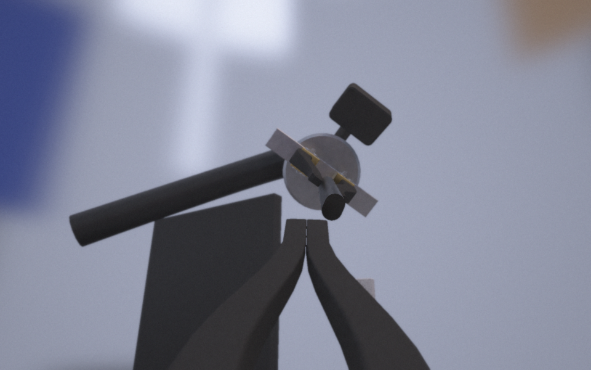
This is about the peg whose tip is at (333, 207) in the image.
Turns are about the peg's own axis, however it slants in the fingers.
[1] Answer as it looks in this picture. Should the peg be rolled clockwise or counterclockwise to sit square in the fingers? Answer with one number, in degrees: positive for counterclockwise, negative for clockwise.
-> -13
